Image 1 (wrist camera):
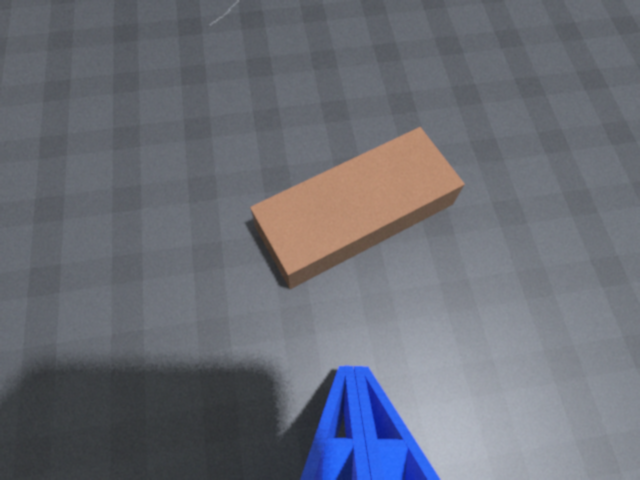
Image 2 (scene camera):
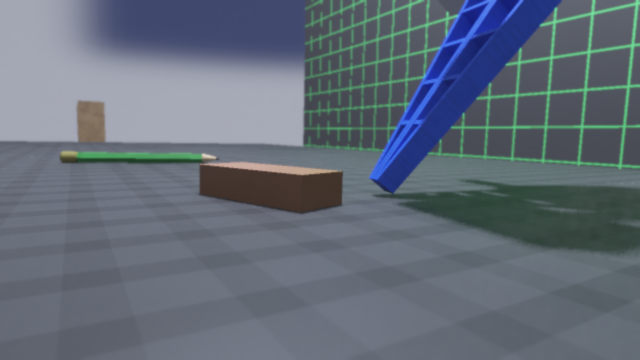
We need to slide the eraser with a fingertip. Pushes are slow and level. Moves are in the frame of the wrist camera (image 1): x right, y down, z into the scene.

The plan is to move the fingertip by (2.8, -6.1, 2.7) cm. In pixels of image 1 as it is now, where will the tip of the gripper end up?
(439, 157)

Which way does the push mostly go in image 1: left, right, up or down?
up

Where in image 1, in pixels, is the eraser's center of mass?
(357, 205)

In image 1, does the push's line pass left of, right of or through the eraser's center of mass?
Right of it

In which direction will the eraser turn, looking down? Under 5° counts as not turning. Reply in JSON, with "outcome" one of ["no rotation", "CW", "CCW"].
{"outcome": "CCW"}
